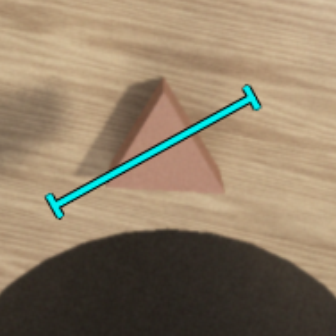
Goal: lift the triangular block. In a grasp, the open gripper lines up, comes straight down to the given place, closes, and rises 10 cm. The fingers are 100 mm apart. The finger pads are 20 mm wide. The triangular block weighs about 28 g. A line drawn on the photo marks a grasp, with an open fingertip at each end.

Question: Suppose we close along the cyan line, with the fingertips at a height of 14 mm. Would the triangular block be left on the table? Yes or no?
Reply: No
